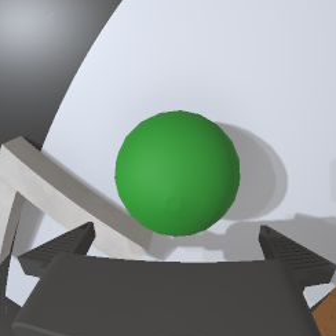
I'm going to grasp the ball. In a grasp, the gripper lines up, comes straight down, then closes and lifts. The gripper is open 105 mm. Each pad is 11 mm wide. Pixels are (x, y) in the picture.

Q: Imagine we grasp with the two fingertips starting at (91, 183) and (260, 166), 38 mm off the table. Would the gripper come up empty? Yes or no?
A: No
